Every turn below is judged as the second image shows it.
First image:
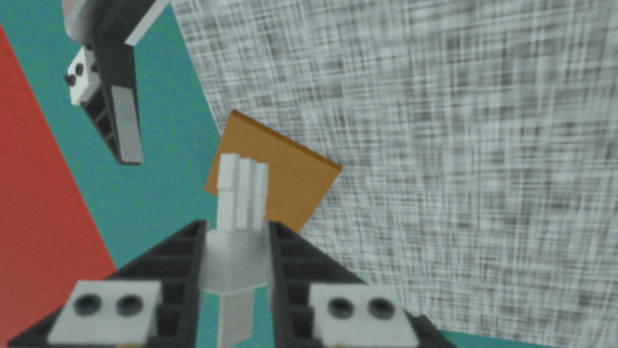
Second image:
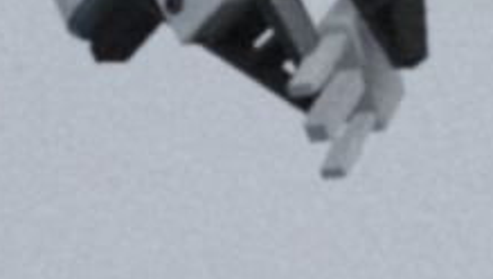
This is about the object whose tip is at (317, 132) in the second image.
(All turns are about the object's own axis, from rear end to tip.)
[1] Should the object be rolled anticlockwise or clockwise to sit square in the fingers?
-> Anticlockwise
